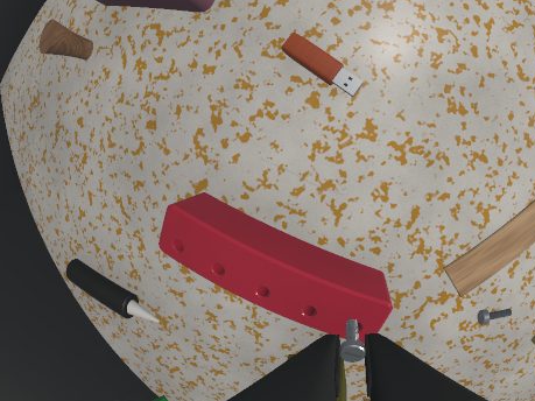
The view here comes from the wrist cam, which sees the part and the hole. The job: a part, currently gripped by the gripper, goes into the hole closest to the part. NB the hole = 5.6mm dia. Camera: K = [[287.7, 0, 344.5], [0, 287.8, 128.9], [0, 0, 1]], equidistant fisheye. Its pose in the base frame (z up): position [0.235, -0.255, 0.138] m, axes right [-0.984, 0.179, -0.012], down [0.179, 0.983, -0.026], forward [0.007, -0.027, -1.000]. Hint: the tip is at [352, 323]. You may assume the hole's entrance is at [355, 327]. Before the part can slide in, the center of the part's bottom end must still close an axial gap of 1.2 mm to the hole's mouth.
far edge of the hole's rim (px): [355, 332]
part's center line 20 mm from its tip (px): [352, 353]
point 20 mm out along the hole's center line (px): [356, 357]
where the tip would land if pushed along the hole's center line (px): [352, 321]
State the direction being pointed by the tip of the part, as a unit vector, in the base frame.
[0.00, 0.00, -1.00]
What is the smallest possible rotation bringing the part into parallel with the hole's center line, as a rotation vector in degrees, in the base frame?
[0, 0, 0]
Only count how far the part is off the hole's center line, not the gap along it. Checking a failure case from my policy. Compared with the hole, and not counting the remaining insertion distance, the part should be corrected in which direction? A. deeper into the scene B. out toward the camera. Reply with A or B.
A
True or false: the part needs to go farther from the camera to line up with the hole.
True
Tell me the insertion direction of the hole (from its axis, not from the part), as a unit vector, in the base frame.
[0.00, 0.00, -1.00]
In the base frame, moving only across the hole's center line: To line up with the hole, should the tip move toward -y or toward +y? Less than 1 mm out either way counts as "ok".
+y
